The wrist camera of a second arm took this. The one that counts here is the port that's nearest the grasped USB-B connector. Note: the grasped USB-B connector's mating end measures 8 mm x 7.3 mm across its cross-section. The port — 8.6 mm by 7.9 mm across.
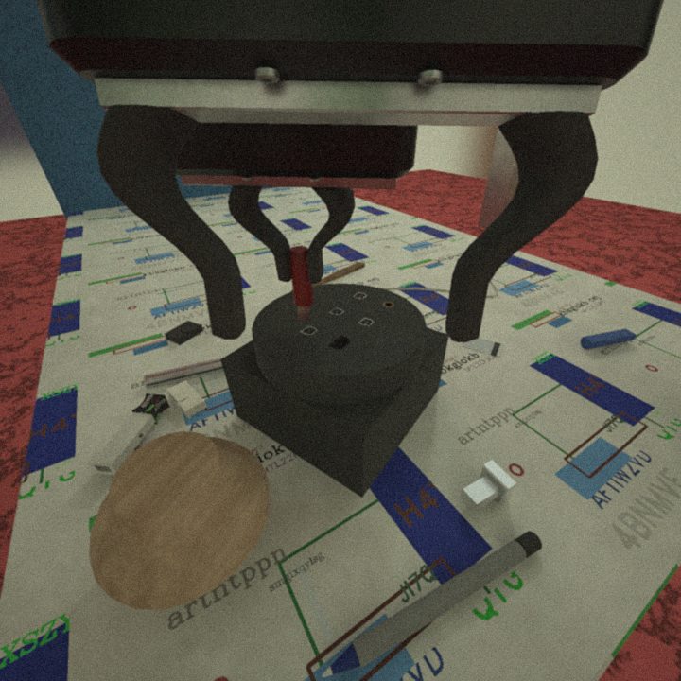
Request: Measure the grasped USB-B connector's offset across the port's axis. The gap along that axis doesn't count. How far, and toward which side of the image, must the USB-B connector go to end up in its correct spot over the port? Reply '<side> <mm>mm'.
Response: right 2.0mm

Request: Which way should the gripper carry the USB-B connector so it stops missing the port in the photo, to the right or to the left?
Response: It should carry it to the right.

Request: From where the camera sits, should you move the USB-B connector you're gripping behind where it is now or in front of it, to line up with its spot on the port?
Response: Behind

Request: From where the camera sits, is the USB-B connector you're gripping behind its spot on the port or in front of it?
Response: In front

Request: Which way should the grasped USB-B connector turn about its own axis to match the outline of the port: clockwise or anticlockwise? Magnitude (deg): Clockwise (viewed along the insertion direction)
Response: Hard to tell from this view: probably between 42° clockwise and 3° clockwise. A closer look or another angle would help.
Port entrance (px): [309, 330]
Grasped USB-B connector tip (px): [305, 318]
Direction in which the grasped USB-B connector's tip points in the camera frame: [0.01, 0.81, 0.58]
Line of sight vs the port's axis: 57°
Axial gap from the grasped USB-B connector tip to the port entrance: 11.6 mm
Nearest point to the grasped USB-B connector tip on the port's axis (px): [308, 316]
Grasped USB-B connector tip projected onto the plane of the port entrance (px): [306, 332]
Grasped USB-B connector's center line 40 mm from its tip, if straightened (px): [300, 262]
